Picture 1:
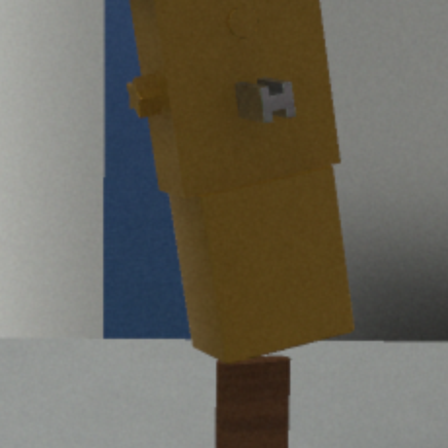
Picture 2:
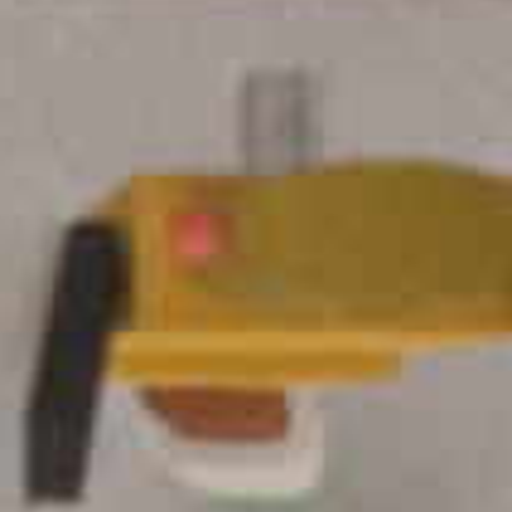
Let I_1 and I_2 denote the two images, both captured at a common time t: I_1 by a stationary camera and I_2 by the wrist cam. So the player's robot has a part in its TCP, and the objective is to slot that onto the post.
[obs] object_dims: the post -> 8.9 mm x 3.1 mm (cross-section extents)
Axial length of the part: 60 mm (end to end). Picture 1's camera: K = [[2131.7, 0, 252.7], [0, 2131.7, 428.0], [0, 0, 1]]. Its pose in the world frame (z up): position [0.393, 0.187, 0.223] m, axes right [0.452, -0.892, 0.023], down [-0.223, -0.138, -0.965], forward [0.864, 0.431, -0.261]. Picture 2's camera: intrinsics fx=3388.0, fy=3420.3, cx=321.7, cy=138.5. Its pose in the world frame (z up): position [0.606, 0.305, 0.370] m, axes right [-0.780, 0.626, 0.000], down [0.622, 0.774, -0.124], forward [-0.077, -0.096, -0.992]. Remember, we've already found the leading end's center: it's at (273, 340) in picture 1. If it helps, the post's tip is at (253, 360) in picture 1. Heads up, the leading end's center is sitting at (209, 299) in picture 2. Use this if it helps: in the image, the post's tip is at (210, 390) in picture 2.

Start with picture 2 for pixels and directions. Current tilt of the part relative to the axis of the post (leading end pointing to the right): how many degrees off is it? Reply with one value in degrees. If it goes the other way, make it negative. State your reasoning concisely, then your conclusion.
Leading end at (209, 299)
50 mm back along its center line: (358, 244)
If it were straight, that would be at (172, 212)
The difference has a component of 186.2 px to the right
At about 22.45 px/mm, that's 186.2 / 22.45 = 8.3 mm
Its back end leans asin(8.3 / 50) = 10° that way, so its leading end points to the left
Answer: -10
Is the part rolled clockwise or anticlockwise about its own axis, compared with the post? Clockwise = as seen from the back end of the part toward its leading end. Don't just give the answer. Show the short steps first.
Across its leading end, its midline runs from (209, 386) to (210, 213)
Matched to the post, that would run from (206, 386) to (212, 213)
So it's rolled about 2° anticlockwise
Answer: anticlockwise
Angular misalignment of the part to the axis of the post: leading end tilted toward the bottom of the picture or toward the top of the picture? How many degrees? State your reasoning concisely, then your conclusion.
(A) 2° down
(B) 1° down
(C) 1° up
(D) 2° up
Leading end at (209, 299)
50 mm back along its center line: (358, 244)
If it were straight, that would be at (172, 212)
The difference has a component of 30.6 px toward the bottom of the picture
At about 22.57 px/mm, that's 30.6 / 22.57 = 1.4 mm
Its back end leans asin(1.4 / 50) = 2° that way, so its leading end points toward the top of the picture
Answer: D
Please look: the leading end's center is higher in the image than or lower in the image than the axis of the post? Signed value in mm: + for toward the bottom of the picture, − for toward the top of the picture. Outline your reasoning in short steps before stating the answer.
Leading end at (209, 299), post at (210, 390)
Gap along the axis ≈ 3.5 mm
Pushed straight on, it lands at (211, 304)
Its miss has a component of 86.4 px toward the top of the picture
Scale that way ≈ 16.82 px/mm
Offset = 86.4 / 16.82 = 5.1 mm
Answer: -5.1
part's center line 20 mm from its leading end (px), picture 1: (248, 164)
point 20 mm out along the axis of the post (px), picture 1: (257, 185)
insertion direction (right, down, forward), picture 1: [-0.02, 0.97, 0.26]
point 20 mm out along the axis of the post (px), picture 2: (198, 371)
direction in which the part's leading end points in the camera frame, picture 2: [-0.17, 0.09, 0.98]
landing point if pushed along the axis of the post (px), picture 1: (272, 370)
